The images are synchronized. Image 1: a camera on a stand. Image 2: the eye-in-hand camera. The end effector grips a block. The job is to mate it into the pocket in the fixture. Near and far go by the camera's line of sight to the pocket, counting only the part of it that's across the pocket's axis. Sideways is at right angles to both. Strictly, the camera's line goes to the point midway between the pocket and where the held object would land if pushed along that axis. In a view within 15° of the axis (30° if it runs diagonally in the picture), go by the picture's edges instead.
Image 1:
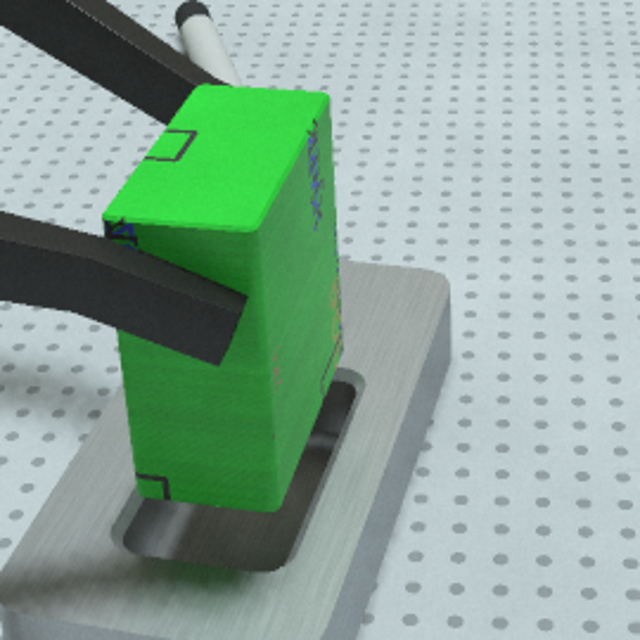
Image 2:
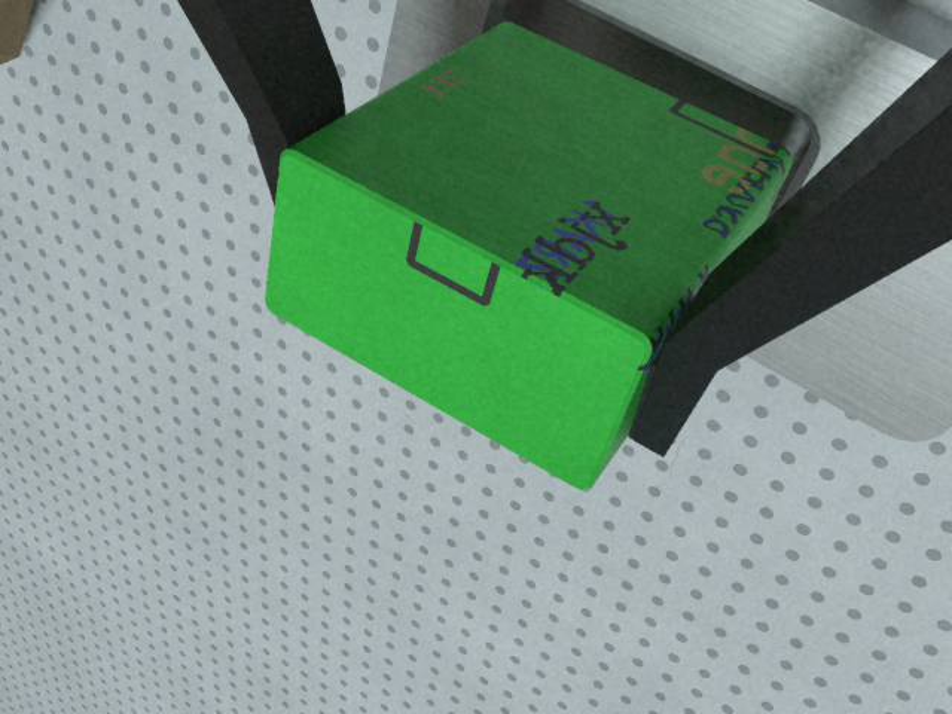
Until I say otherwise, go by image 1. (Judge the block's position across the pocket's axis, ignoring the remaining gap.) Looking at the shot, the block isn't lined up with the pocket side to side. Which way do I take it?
Left
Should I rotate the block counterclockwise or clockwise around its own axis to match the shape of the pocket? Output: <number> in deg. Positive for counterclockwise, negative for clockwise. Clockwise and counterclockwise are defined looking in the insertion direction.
-2
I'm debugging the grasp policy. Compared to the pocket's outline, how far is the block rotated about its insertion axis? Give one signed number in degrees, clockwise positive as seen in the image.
-2°
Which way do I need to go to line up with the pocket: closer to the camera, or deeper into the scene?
Closer to the camera.
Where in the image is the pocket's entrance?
(245, 453)
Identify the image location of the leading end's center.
(246, 418)
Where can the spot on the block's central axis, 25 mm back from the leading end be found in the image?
(237, 309)
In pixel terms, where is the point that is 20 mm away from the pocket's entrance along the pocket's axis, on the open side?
(237, 369)
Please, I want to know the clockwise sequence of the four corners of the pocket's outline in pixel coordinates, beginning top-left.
(217, 358), (360, 375), (279, 568), (114, 542)
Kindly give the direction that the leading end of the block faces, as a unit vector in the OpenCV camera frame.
[0.04, 0.90, 0.43]
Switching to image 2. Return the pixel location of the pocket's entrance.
(623, 134)
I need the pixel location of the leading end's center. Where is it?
(618, 154)
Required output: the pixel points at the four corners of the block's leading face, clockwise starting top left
(504, 21), (793, 153), (730, 285), (471, 155)
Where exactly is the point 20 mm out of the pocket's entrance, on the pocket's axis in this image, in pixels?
(572, 178)
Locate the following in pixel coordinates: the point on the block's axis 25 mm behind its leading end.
(552, 216)
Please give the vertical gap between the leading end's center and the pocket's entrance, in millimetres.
6.9
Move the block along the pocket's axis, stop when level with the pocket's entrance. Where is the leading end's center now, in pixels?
(635, 140)
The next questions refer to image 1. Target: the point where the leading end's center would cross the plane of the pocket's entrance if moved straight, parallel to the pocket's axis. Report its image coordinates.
(249, 446)
